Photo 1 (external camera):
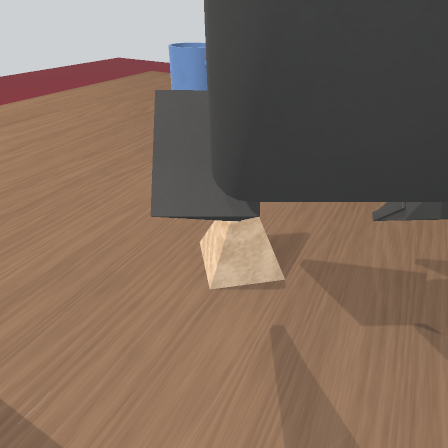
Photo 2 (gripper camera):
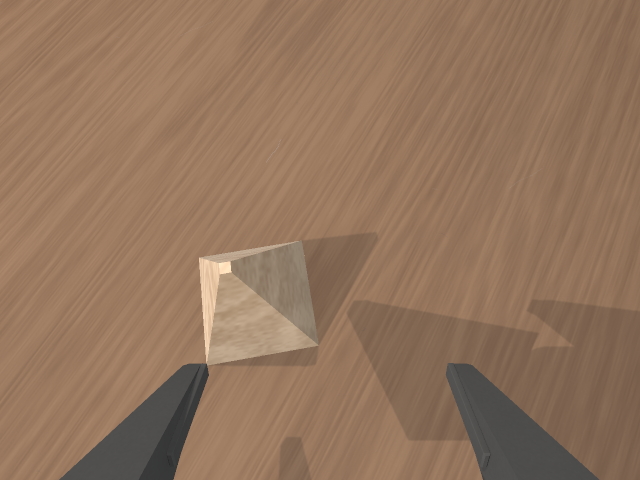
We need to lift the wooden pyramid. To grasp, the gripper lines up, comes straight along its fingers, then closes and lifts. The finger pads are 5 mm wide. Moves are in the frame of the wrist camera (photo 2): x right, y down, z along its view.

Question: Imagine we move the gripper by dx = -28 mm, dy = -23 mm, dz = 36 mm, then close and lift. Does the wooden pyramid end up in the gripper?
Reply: Yes.

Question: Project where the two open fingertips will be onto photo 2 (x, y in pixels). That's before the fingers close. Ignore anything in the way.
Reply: [161, 276] and [339, 275]

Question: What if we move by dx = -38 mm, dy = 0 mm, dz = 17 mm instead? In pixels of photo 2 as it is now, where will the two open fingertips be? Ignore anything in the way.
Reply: [107, 351] and [312, 350]

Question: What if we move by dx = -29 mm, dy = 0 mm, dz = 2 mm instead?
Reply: [112, 366] and [344, 365]

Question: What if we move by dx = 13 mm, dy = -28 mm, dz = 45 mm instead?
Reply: [272, 262] and [440, 261]

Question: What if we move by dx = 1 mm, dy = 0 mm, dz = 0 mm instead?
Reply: [211, 368] and [449, 368]
